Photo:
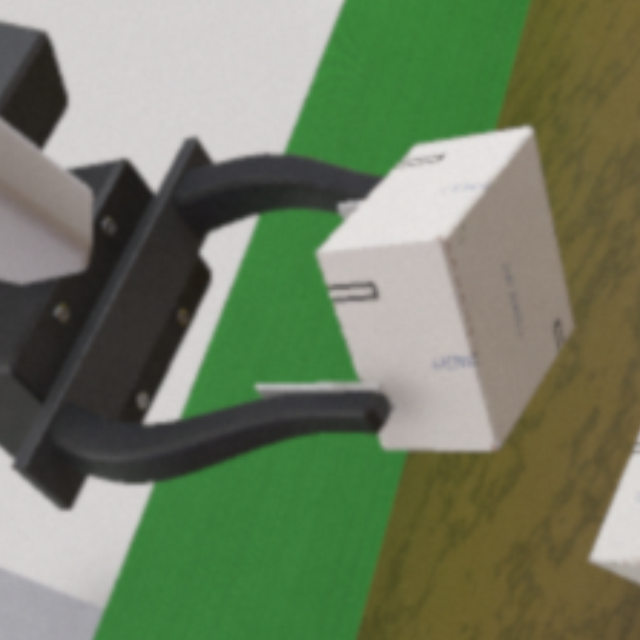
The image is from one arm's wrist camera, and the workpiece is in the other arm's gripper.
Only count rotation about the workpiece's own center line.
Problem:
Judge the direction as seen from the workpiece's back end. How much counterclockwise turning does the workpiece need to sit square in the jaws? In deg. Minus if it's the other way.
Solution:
-19
